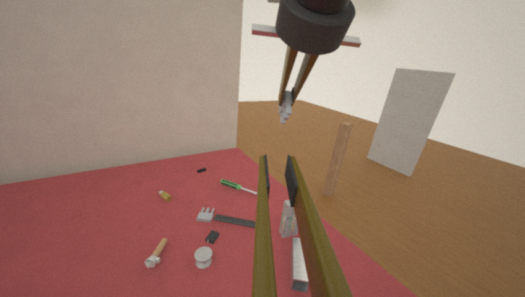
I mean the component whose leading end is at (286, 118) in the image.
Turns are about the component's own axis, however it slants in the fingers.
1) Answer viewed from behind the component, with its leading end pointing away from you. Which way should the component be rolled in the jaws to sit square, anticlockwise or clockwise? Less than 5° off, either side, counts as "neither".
Clockwise
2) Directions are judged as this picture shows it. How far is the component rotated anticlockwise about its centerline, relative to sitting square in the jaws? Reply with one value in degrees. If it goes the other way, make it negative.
-8
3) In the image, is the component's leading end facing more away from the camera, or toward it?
Toward
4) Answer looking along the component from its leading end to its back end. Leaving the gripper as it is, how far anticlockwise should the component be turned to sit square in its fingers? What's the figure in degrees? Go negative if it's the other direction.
+8
